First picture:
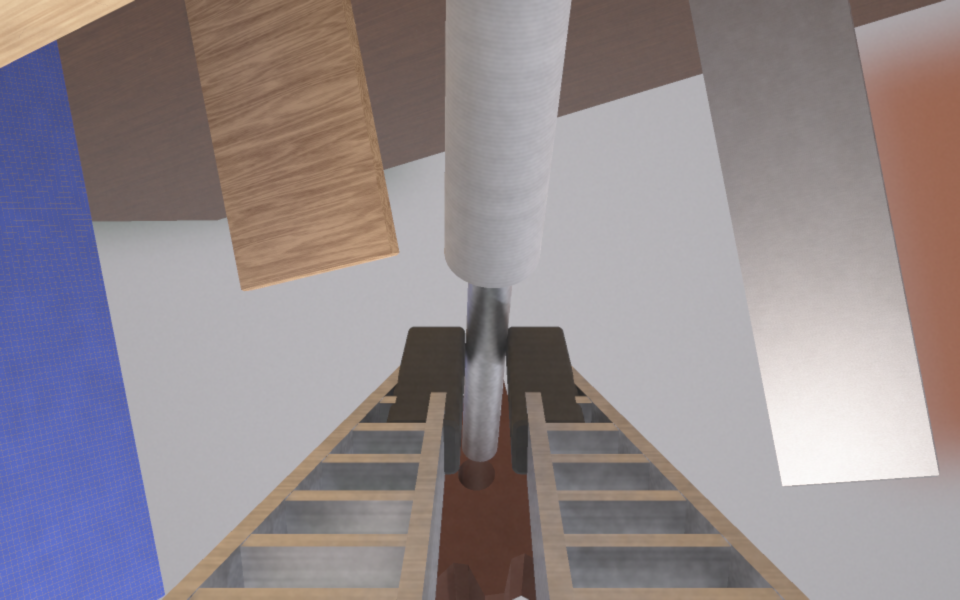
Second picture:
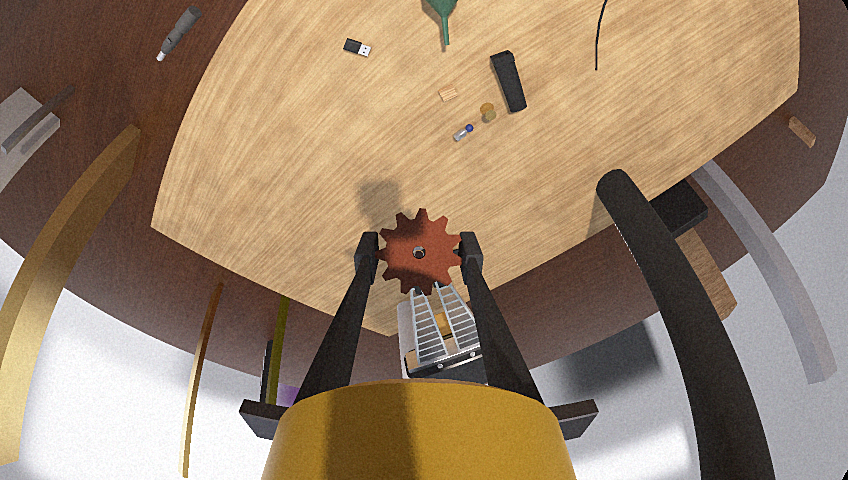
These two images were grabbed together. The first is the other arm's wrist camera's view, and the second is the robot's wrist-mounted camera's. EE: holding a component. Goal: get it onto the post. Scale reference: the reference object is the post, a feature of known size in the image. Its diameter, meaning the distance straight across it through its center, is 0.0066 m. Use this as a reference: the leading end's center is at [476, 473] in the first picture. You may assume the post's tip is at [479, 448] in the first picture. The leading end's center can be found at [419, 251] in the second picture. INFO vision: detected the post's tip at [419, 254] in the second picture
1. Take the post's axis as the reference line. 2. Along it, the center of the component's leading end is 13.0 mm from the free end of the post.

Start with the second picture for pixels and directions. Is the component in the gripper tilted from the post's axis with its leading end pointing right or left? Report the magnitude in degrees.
2° right
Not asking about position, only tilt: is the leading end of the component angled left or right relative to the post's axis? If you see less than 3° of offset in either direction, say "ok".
ok
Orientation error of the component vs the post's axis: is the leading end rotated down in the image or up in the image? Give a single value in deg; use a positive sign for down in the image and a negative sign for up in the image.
0
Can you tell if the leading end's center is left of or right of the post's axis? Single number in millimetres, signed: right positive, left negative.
-1
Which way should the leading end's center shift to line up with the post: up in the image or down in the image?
down
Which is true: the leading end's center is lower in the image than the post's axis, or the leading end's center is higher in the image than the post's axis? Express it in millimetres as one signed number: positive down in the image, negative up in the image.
-2
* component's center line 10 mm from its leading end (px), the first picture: [476, 498]
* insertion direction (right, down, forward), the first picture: [0.04, -0.65, -0.76]
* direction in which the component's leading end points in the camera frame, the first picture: [0.00, -0.64, -0.77]
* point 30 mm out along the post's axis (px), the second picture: [421, 255]
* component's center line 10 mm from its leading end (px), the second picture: [419, 252]
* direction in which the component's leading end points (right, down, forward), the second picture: [0.00, 0.03, 1.00]
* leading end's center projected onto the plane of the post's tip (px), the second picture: [418, 251]
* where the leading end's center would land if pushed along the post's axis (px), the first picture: [478, 438]
